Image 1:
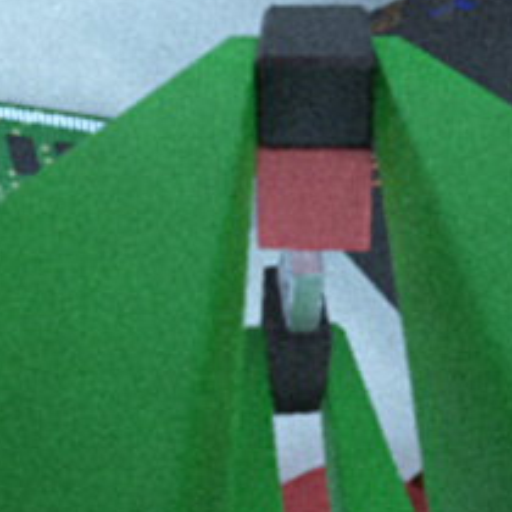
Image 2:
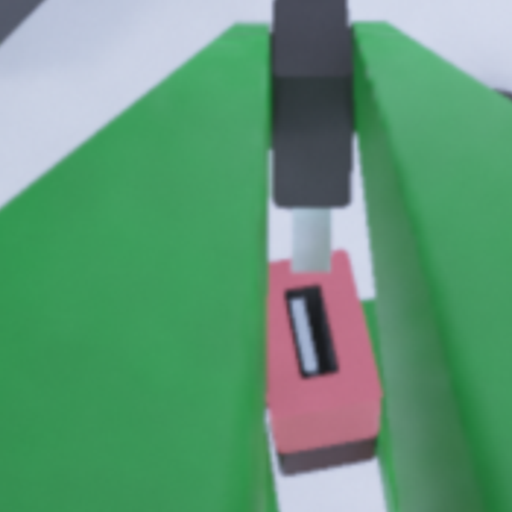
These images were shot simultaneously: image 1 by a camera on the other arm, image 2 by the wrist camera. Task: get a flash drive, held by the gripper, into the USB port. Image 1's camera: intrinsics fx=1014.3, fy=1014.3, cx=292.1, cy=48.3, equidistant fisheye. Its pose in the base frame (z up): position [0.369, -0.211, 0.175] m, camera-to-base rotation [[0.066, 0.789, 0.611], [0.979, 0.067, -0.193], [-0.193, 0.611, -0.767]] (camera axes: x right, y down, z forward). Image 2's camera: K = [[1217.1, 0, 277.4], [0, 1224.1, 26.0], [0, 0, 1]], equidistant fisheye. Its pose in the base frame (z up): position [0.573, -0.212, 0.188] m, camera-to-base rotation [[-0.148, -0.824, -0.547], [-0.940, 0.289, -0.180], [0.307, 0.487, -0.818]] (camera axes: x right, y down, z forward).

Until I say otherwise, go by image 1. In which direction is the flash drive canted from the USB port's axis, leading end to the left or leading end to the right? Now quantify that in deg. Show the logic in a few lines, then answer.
Leading end at (303, 243)
30 mm back along its center line: (289, 376)
If it were straight, that would be at (302, 410)
The difference has a component of 13.3 px to the left
At about 6.45 px/mm, that's 13.3 / 6.45 = 2.1 mm
Its rear end leans asin(2.1 / 30) = 4° that way, so its leading end points to the right
Final answer: right, 4 degrees

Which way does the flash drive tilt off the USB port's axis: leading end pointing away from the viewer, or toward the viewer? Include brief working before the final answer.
Leading end at (303, 243)
30 mm back along its center line: (289, 376)
If it were straight, that would be at (302, 410)
The difference has a component of 29.0 px away from the viewer
At about 3.99 px/mm, that's 29.0 / 3.99 = 7.3 mm
Its rear end leans asin(7.3 / 30) = 14° that way, so its leading end points toward the viewer
Final answer: toward

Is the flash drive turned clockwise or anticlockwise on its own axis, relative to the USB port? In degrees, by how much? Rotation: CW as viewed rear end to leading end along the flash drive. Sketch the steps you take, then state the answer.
Across its leading end, its midline runs from (286, 244) to (319, 242)
Matched to the USB port, that would run from (286, 242) to (319, 244)
So it's rolled about 10° clockwise
Final answer: clockwise, 10 degrees

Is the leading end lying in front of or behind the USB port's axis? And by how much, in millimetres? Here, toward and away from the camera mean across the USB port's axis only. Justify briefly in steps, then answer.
Image 1: leading end at (303, 243), USB port at (314, 208)
Image 2: leading end at (310, 235), USB port at (311, 330)
Let g be the gap along the axis, d the offset away from image 1's camera, and s the offset to the right in image 1
s ≈ -1.4 mm
In image 1 it looks 4.8 mm out along the axis: 0.88 g - 0.48 d = 4.8
In image 2 it looks 11.1 mm out along the axis: 0.42 g + 0.9 d - 0.11 s = 11.1
Solving: g = 9.6 mm, d = 7.7 mm
Final answer: behind, 7.7 mm
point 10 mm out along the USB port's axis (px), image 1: (313, 274)
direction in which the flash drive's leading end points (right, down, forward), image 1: [0.06, -0.83, -0.55]
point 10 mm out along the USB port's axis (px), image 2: (309, 294)
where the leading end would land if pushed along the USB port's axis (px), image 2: (311, 273)
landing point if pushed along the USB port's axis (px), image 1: (303, 180)
